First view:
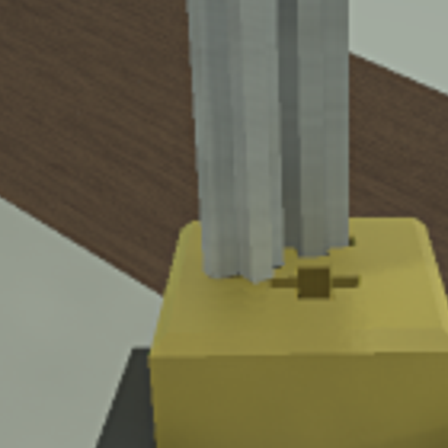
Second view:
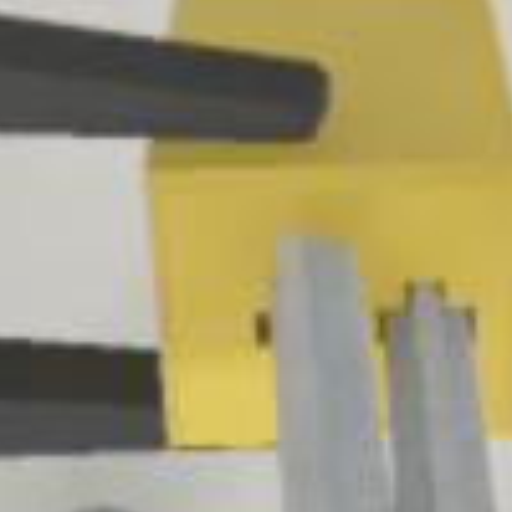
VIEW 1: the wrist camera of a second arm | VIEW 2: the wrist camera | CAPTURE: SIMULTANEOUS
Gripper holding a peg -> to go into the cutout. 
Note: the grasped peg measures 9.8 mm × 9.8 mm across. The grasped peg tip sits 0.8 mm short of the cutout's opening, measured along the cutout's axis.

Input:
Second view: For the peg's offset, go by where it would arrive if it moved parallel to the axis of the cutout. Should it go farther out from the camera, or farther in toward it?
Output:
Farther out from the camera, 8.8 mm.
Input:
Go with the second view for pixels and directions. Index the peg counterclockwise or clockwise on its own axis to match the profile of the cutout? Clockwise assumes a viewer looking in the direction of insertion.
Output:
clockwise
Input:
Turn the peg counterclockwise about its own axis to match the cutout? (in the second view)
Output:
no
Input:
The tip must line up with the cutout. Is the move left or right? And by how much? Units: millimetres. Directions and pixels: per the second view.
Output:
left, 0.8 mm
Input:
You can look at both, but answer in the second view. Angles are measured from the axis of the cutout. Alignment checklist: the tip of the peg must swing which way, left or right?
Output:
right
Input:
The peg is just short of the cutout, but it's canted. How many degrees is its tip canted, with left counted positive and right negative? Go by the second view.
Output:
+2.8°
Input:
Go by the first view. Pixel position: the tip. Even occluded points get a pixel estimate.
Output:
(244, 272)
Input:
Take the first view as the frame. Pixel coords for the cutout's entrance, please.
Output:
(314, 280)
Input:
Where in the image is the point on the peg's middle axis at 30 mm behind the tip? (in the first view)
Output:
(233, 21)
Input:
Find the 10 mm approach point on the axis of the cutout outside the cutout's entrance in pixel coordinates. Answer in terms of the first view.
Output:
(313, 203)
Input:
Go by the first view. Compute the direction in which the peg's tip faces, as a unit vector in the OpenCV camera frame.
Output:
[0.02, 0.91, 0.42]
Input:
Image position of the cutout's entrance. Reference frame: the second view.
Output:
(303, 329)
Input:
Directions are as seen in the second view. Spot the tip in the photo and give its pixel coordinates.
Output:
(310, 262)
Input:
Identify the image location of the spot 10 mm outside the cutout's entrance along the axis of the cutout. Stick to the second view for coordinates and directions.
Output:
(302, 371)
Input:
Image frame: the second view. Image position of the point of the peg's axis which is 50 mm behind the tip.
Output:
(336, 501)
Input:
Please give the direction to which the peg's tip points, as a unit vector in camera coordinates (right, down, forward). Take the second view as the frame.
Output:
[-0.07, -0.60, 0.80]
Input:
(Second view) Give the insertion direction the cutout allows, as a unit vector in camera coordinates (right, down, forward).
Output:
[-0.02, -0.60, 0.80]
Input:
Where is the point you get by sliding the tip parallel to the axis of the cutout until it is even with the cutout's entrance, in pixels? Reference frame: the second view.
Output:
(310, 259)
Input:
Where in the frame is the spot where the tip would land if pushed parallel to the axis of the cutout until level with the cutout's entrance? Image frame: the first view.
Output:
(244, 278)
